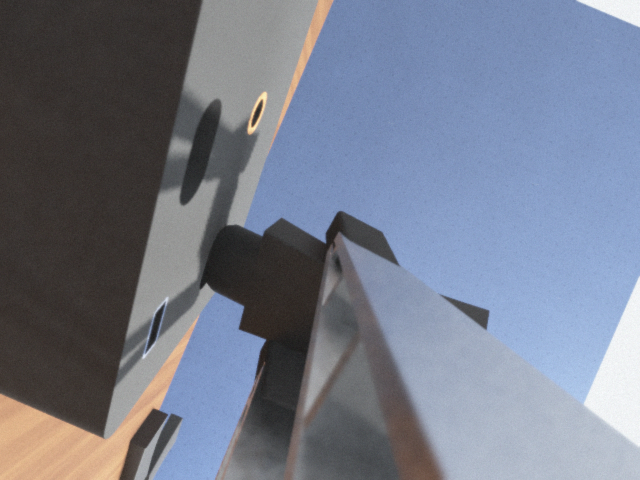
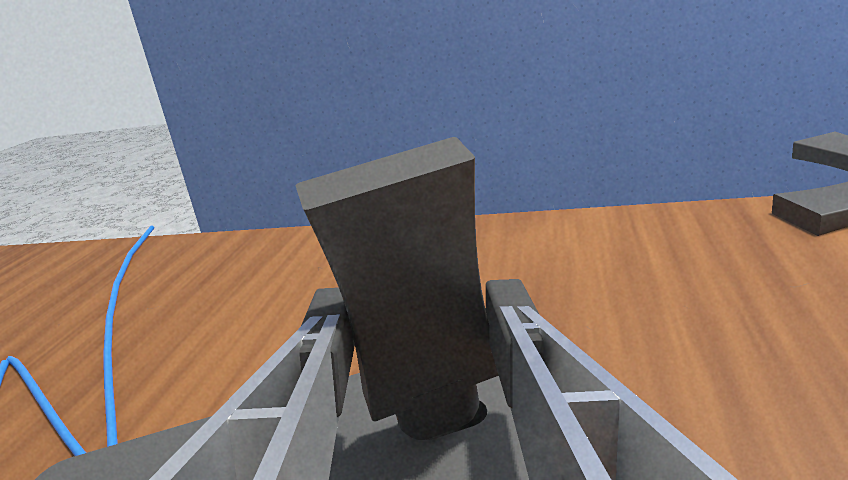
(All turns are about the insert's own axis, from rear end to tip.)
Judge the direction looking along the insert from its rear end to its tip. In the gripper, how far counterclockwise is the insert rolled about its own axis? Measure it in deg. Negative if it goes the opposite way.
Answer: 16.0
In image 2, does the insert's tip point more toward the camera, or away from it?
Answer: away
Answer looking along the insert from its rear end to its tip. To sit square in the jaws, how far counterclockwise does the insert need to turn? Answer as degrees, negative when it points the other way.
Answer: -16.0
